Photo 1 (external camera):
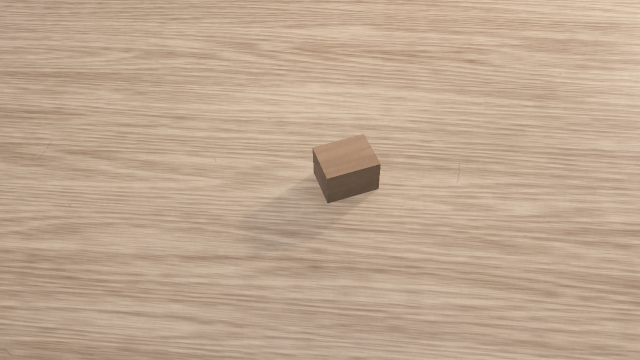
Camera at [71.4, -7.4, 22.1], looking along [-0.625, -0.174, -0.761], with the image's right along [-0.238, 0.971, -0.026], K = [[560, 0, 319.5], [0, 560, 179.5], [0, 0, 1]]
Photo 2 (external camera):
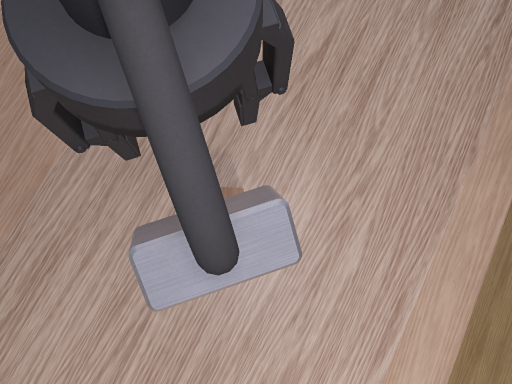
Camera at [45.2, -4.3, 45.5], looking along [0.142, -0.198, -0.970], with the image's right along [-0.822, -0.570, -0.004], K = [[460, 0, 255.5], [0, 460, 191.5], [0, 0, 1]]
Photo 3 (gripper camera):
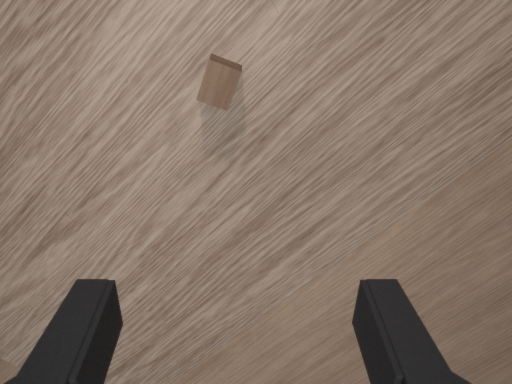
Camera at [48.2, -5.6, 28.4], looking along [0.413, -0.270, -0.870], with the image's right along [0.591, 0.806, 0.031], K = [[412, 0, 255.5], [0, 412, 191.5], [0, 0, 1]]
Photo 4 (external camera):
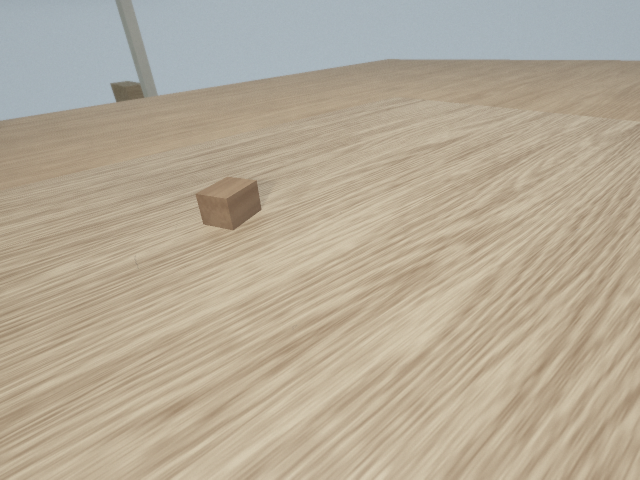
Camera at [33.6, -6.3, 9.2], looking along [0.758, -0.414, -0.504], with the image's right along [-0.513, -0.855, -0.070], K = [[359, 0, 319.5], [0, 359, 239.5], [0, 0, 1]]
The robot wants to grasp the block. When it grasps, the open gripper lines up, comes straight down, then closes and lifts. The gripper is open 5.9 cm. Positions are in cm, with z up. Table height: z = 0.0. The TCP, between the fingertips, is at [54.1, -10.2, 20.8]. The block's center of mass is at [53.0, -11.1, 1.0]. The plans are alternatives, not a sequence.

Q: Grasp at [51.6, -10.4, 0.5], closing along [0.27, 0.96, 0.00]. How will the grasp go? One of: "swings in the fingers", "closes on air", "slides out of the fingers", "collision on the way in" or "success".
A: slides out of the fingers

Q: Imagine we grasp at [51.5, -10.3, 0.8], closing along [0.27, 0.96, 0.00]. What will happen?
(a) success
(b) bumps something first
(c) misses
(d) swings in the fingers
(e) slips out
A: e

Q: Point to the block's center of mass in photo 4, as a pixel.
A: [230, 202]
